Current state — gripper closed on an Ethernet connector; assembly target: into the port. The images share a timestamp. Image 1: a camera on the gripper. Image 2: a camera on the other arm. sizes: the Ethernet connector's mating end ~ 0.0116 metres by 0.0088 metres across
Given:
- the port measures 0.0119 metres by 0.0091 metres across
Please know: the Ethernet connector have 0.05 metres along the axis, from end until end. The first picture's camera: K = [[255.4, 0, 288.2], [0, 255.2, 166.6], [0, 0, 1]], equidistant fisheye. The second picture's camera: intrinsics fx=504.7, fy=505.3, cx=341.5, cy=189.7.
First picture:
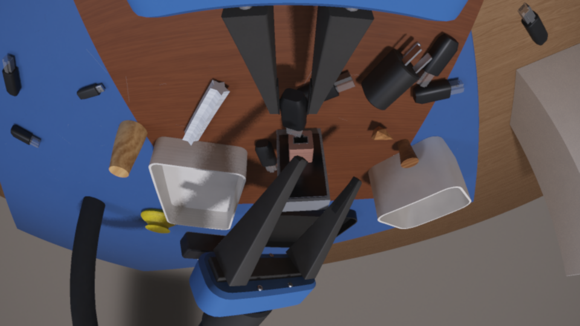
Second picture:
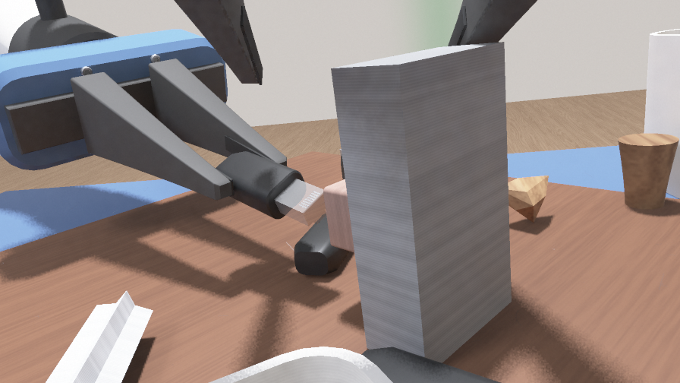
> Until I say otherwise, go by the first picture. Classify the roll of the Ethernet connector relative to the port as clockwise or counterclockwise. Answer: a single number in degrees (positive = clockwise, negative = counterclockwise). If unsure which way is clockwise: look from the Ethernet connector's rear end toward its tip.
23.7

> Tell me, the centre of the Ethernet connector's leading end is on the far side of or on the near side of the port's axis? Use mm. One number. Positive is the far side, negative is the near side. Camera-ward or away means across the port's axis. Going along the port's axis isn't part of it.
-0.2

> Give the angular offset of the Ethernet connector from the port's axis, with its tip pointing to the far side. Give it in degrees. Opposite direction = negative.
10.1

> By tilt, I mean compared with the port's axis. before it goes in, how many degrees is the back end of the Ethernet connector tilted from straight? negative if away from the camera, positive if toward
+10.1°

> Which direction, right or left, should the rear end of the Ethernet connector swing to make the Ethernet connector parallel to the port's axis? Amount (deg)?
1.2° right
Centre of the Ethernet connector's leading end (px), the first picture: (294, 132)
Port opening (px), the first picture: (300, 139)
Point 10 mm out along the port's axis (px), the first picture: (300, 132)
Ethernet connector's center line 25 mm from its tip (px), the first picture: (293, 115)
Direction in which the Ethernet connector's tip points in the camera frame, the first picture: [0.05, 0.37, 0.93]
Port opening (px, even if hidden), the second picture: (349, 207)
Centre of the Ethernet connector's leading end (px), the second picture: (317, 208)
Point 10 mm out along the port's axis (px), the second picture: (329, 203)
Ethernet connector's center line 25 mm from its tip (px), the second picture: (269, 187)
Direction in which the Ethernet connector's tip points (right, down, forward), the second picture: [0.73, 0.28, -0.62]
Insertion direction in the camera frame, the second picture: [0.69, 0.13, -0.71]
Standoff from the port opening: 10.4 mm
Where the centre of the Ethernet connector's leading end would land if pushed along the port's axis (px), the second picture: (338, 213)
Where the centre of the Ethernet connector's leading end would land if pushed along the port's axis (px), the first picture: (294, 139)
